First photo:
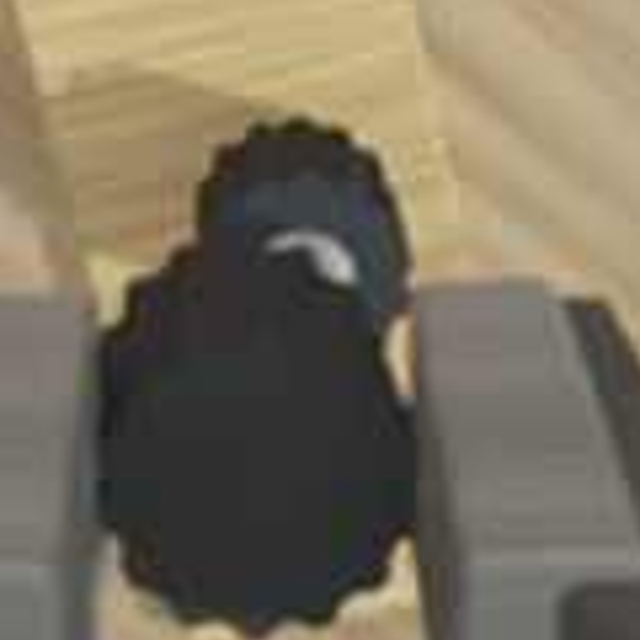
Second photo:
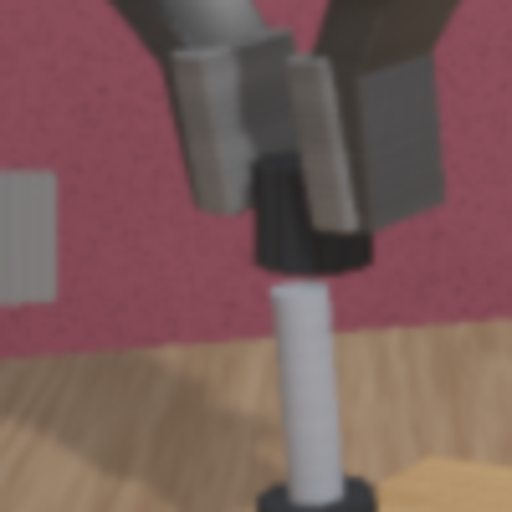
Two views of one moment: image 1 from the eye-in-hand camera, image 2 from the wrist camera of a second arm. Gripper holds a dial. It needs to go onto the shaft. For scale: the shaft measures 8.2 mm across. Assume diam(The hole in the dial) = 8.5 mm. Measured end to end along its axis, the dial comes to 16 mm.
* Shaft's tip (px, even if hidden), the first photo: [324, 467]
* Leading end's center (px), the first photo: [238, 371]
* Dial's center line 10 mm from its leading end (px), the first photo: [252, 441]
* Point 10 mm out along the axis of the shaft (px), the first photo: [334, 549]
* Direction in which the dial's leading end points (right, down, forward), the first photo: [-0.04, -0.18, 0.98]
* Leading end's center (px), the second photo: [314, 261]
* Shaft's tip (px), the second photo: [299, 288]
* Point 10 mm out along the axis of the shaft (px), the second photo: [294, 222]
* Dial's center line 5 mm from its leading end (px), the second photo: [313, 229]
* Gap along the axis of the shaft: 1.8 mm
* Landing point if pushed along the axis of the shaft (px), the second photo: [315, 273]
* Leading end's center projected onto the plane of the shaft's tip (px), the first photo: [237, 358]

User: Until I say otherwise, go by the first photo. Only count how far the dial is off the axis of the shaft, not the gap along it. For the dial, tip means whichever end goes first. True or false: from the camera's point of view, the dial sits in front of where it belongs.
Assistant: True

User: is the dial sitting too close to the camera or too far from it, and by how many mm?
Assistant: too close to the camera, 7.9 mm

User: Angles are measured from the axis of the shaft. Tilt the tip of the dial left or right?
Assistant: Right
